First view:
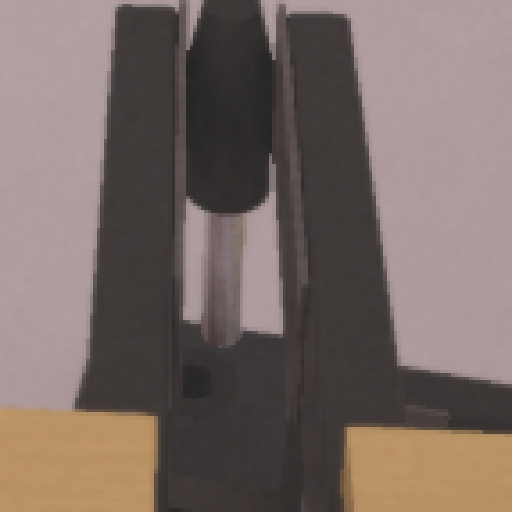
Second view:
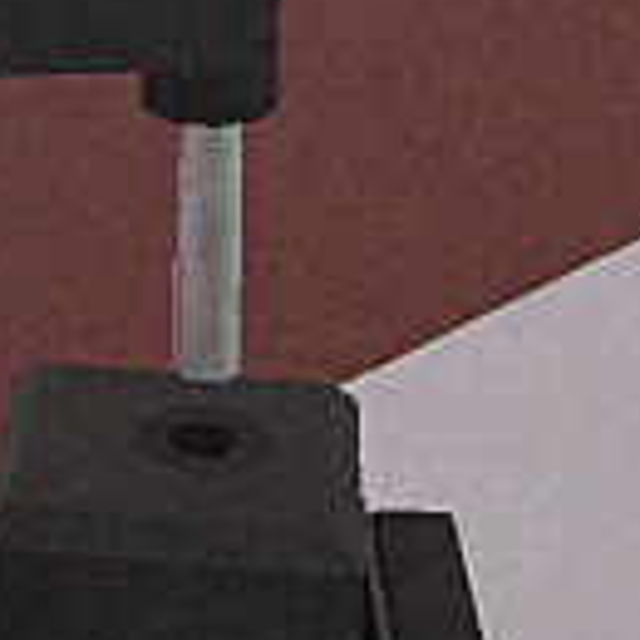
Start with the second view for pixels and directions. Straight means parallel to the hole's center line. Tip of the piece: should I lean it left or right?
Left.
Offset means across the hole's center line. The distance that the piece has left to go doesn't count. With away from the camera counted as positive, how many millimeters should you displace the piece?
2.6 mm
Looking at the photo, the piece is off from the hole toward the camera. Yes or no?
Yes
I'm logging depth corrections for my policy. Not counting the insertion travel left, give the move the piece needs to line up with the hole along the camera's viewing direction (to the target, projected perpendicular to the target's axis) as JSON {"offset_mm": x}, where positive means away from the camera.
{"offset_mm": 2.6}
